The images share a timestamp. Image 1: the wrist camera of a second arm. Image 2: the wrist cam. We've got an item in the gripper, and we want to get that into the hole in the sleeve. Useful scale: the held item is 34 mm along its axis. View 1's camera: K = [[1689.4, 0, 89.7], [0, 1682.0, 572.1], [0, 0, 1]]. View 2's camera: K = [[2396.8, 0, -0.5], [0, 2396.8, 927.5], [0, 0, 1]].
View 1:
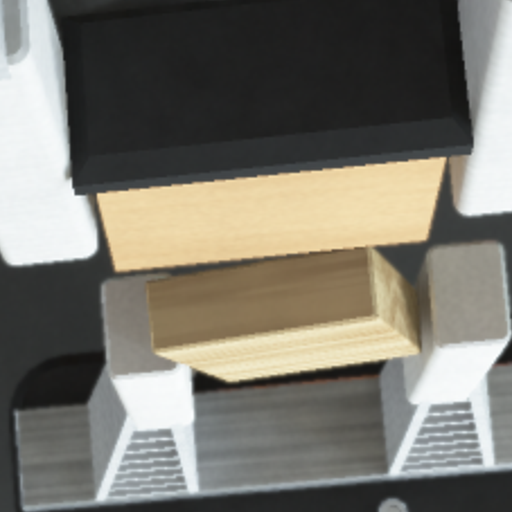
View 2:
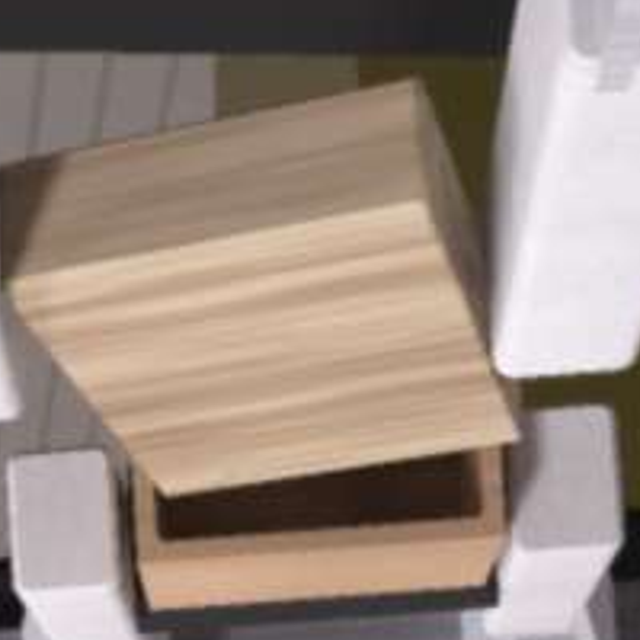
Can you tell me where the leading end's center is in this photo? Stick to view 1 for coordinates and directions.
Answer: [258, 299]
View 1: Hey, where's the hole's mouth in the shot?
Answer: [264, 196]
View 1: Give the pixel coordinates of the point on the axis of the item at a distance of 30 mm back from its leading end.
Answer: [314, 332]
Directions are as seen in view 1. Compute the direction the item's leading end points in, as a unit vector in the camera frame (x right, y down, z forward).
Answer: [-0.33, 0.01, -0.94]
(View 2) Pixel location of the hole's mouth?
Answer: [315, 475]
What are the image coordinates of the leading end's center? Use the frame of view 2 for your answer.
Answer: [336, 415]
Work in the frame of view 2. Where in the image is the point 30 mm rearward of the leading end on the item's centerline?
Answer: [220, 213]
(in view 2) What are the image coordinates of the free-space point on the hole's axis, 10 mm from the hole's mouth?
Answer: [318, 444]
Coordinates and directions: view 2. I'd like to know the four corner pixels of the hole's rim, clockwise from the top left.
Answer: [150, 434], [476, 407], [484, 517], [156, 542]
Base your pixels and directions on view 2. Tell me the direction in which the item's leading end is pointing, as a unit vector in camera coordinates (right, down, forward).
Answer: [0.36, 0.20, 0.91]
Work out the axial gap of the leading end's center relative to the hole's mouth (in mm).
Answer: 24 mm
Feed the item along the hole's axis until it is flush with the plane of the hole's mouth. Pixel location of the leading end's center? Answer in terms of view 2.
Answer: [328, 495]
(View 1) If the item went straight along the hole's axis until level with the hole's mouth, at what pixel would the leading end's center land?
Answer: [256, 213]
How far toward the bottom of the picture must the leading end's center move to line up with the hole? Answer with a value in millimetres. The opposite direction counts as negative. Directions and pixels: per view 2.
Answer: -2
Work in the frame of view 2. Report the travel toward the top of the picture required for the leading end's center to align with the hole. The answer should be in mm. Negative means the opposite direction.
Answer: 2
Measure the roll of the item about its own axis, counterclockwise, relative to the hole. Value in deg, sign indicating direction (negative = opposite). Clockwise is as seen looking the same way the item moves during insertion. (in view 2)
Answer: 0.0
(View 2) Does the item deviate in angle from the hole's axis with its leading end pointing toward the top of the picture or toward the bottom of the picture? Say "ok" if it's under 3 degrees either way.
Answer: down
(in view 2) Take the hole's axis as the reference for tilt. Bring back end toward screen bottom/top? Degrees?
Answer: Toward screen bottom, 8.9°
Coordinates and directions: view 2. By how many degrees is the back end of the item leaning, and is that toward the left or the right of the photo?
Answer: 14.4°, toward the left.
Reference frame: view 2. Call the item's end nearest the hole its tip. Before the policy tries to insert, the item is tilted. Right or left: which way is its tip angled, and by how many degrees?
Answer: Right, 14.4 degrees
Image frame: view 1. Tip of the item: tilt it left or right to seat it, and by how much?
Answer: Right by 13.3°
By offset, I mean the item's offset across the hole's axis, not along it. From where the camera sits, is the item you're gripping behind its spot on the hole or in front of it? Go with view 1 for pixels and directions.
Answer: In front
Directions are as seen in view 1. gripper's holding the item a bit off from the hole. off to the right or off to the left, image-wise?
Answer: to the left
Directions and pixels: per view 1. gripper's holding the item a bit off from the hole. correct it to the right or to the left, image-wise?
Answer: to the right
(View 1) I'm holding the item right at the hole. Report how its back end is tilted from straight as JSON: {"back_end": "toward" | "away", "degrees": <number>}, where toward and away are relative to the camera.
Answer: {"back_end": "away", "degrees": 10.8}
